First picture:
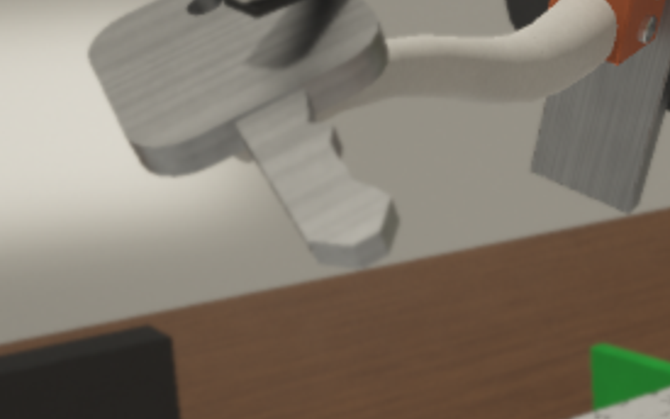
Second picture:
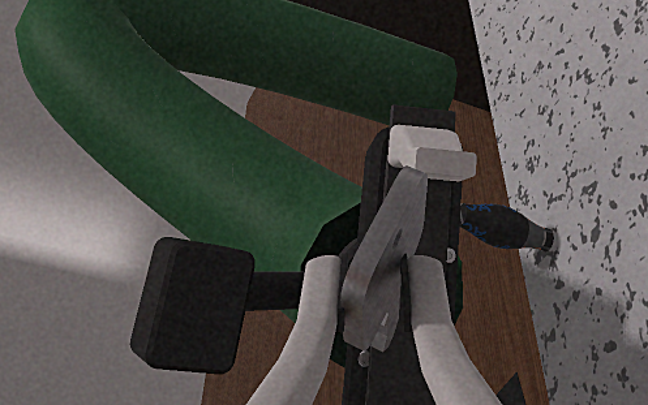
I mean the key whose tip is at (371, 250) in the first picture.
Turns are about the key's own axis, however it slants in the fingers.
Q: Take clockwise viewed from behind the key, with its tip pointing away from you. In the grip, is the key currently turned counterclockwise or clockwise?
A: clockwise

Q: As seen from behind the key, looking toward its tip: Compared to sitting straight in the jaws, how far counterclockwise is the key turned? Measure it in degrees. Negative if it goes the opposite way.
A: -26

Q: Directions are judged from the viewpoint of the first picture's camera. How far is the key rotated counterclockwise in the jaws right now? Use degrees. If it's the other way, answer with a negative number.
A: 26

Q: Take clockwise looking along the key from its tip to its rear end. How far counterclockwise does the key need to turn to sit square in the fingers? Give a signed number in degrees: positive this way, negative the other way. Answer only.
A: -26
